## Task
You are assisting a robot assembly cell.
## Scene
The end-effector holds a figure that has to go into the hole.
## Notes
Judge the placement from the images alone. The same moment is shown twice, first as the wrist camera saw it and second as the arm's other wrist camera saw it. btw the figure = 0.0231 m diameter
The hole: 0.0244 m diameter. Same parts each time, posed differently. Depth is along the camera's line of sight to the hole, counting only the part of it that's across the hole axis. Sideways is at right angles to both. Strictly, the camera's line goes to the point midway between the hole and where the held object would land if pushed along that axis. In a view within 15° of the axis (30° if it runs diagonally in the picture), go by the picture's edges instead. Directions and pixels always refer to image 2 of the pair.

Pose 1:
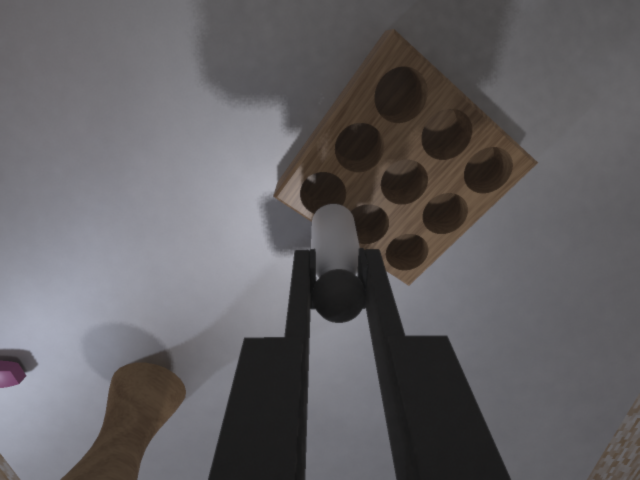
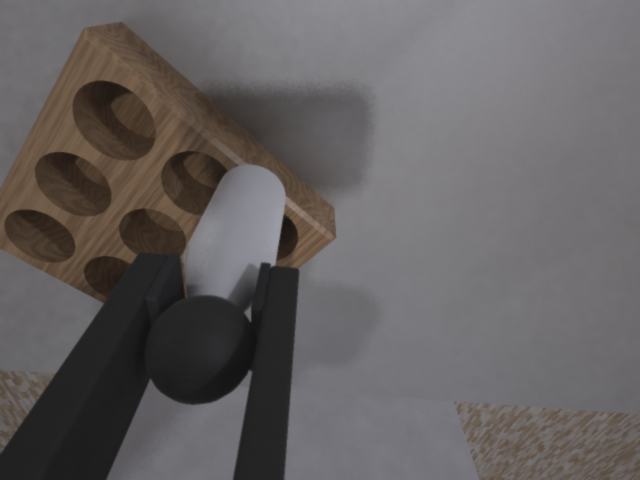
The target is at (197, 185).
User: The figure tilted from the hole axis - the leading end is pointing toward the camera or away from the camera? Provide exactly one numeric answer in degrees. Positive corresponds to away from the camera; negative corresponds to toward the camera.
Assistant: 0
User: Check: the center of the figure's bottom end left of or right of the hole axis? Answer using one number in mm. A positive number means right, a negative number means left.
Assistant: +17.7
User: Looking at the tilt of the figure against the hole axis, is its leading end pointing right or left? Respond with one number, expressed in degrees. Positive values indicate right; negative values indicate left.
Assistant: 0

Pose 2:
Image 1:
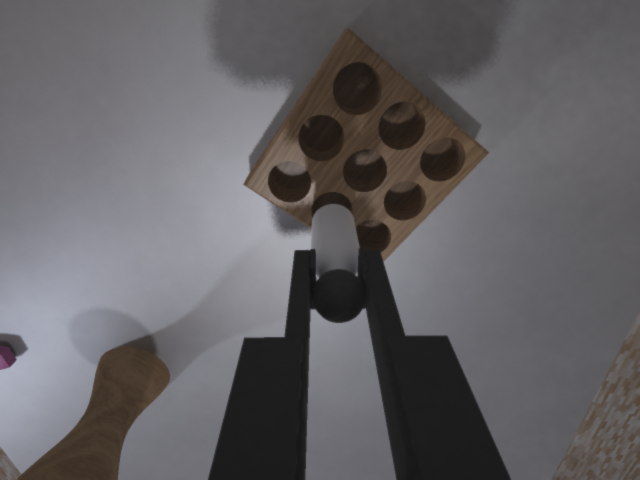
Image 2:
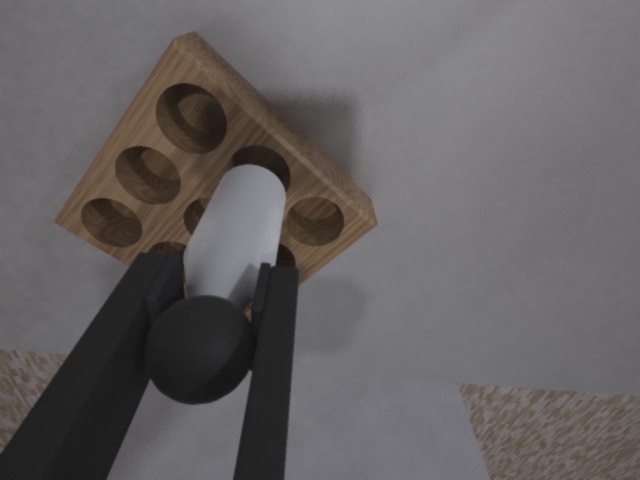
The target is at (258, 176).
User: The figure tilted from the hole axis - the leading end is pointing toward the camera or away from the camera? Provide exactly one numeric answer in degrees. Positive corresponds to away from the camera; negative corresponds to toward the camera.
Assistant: 0
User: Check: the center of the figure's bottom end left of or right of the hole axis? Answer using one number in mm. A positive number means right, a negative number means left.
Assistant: 0.0
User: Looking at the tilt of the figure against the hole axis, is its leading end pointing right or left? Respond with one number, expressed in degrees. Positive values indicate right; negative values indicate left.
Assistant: 0

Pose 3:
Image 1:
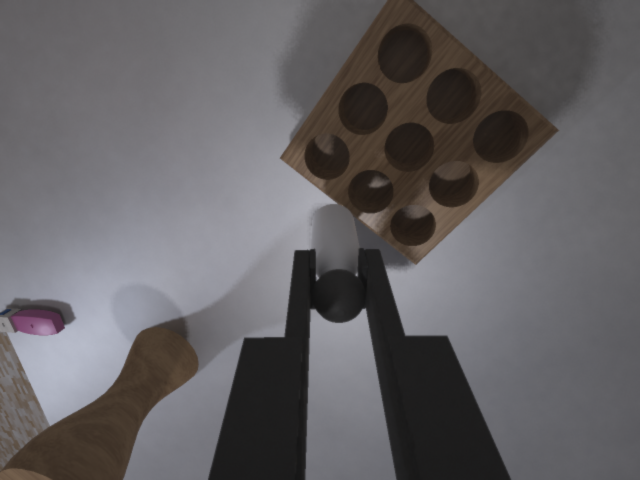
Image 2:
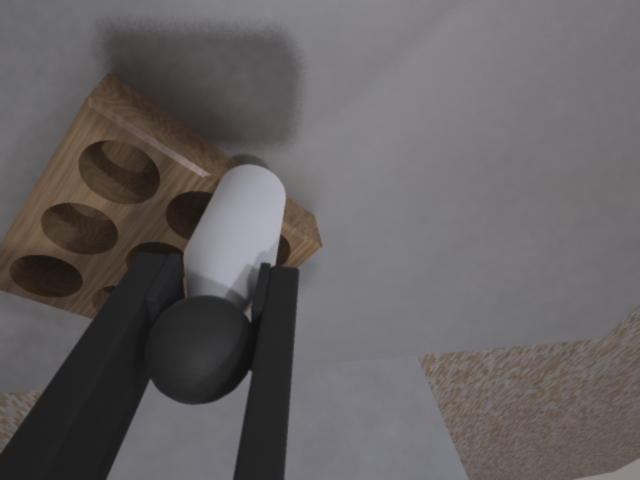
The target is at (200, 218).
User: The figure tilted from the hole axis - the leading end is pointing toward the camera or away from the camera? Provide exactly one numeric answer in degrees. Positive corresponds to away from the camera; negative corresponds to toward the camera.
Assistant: +4
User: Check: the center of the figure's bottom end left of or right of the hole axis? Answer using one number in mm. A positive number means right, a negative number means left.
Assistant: +18.0
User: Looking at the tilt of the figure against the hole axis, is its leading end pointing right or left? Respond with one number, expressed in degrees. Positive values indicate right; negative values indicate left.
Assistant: +11
